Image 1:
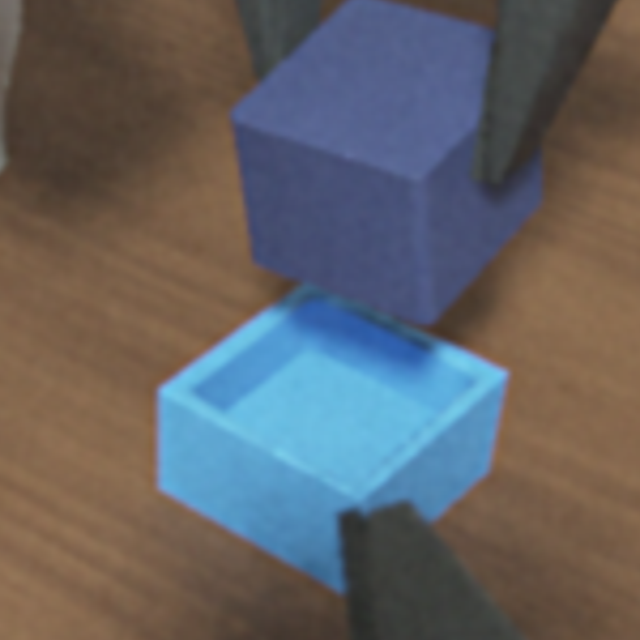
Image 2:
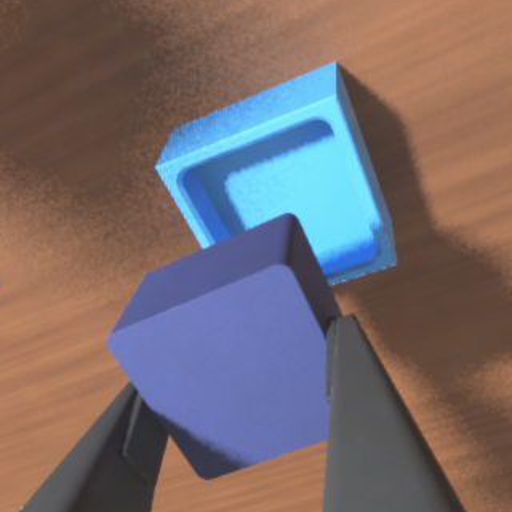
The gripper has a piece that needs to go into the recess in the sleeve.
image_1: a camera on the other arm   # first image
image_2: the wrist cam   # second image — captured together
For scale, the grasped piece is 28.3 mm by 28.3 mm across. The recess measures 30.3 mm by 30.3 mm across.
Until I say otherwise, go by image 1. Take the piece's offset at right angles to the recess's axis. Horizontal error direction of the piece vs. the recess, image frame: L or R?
R

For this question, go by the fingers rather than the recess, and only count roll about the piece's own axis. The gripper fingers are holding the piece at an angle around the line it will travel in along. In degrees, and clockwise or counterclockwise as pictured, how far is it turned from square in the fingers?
2.6 degrees, counterclockwise

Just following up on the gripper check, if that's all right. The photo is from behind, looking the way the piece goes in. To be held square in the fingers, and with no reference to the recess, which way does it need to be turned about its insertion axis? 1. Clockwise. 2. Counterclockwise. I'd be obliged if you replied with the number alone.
1

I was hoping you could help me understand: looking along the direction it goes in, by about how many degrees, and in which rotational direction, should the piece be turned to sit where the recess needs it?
2.2° clockwise

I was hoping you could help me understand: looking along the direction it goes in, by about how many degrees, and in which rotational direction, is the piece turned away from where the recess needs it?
2.2° counterclockwise

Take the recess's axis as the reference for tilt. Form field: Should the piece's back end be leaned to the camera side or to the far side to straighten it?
The back end should be leaned 5.6° to the far side.

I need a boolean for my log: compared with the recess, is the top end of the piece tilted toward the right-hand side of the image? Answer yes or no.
no

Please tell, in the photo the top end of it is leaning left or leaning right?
left
